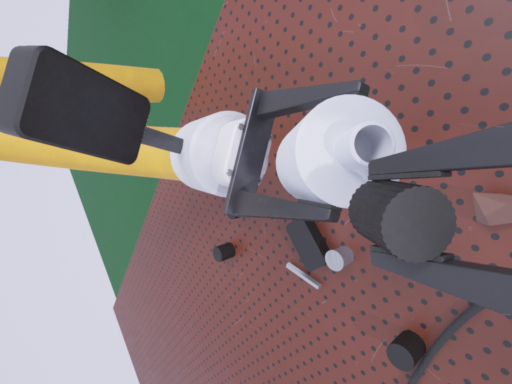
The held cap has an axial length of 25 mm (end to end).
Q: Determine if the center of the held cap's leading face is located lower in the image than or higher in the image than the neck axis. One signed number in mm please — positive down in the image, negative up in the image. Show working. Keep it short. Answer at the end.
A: Leading end at (378, 209), neck at (373, 144)
Gap along the axis ≈ 1.7 mm
Pushed straight on, it lands at (375, 209)
Its miss has a component of 65.0 px down in the image
Scale that way ≈ 2.65 px/mm
Offset = 65.0 / 2.65 = 24.5 mm
=> +24.5
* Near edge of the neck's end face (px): (350, 146)
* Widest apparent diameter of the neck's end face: 47 px
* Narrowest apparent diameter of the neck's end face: 46 px
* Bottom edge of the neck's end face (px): (375, 167)
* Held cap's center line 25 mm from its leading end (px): (418, 224)
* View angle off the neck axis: 27 deg
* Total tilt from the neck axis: 7 deg
